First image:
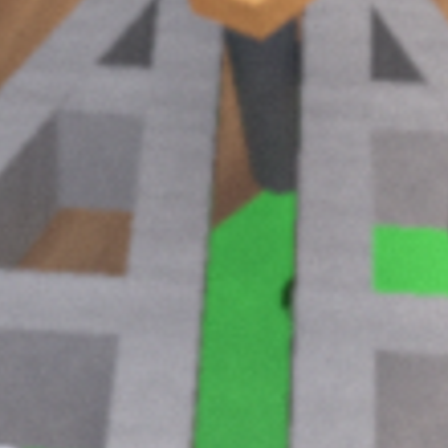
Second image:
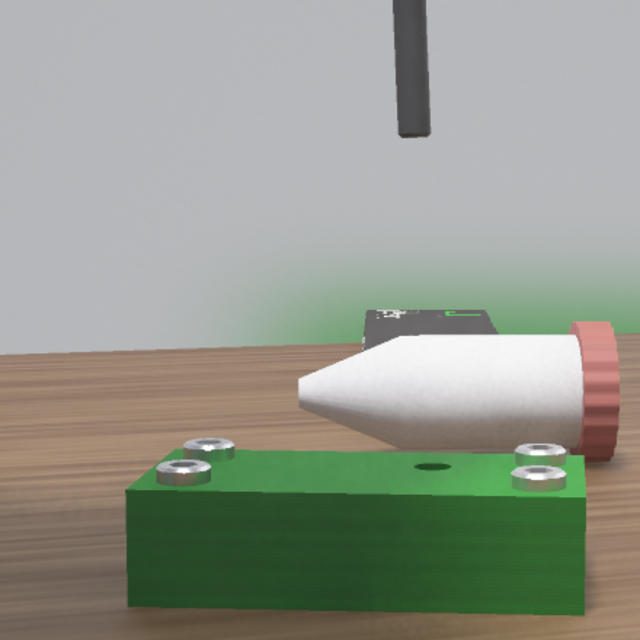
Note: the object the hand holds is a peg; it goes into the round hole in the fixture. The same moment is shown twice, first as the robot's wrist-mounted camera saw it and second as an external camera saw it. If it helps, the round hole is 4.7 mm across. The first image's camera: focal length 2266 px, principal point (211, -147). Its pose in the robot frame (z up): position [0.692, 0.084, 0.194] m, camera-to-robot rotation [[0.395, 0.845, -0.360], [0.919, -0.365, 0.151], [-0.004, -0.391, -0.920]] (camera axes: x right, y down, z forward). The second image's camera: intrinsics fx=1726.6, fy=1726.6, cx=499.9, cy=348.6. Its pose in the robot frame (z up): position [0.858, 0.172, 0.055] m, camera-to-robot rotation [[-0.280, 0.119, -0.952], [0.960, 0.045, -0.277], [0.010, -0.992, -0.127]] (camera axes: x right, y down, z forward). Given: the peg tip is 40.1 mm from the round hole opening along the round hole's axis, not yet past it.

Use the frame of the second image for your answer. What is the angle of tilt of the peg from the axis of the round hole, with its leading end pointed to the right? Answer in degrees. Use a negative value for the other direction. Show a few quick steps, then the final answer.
Leading end at (414, 137)
10 mm back along its center line: (411, 53)
If it were straight, that would be at (415, 53)
The difference has a component of 3.7 px to the left
At about 8.31 px/mm, that's 3.7 / 8.31 = 0.4 mm
Its rear end leans asin(0.4 / 10) = 2° that way, so its leading end points to the right
Answer: 2
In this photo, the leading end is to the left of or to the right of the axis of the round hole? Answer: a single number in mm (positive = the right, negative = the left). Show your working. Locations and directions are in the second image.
Leading end at (414, 137), round hole at (432, 466)
Gap along the axis ≈ 40.1 mm
Pushed straight in, it lands at (413, 463)
Its miss has a component of 18.9 px to the left
Scale that way ≈ 8.11 px/mm
Offset = 18.9 / 8.11 = 2.3 mm
Answer: -2.3
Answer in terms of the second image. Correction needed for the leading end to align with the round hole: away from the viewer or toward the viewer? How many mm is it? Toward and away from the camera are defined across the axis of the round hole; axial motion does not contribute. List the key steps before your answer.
The second image: leading end at (414, 137), round hole at (432, 466)
The first image: leading end at (281, 165), round hole at (309, 299)
Let g be the gap along the axis, d the offset away from the second image's camera, and s the offset to the right in the second image
s ≈ -2.3 mm
In the second image it looks 39.8 mm out along the axis: 0.98 g + 0.19 d = 39.8
In the first image it looks -3.2 mm across the axis (right is positive): -0.79 d + 0.61 s = -3.2
Solving: g = 40.2 mm, d = 2.3 mm
Answer: Toward, 2.3 mm
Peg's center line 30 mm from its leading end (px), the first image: (257, 8)
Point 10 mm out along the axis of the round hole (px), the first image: (314, 271)
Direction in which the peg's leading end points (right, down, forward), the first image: [0.07, 0.40, 0.92]
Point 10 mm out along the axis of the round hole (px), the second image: (432, 386)
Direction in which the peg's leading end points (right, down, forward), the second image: [0.04, 1.00, 0.08]
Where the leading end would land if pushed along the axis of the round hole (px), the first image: (269, 298)
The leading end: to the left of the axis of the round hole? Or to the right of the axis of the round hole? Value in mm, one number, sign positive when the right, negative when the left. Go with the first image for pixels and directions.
-3.2
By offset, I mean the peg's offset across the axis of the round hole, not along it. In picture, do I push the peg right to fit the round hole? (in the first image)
Yes
